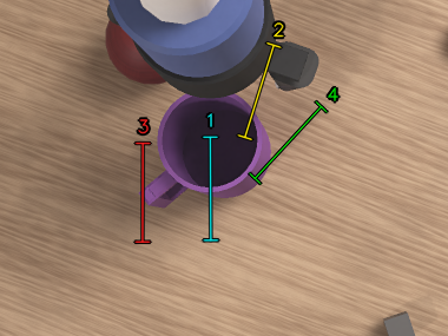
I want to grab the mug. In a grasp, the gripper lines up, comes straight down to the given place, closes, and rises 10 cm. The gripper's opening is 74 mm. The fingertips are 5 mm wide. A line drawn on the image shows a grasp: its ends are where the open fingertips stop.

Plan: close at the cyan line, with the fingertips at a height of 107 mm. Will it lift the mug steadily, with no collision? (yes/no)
no
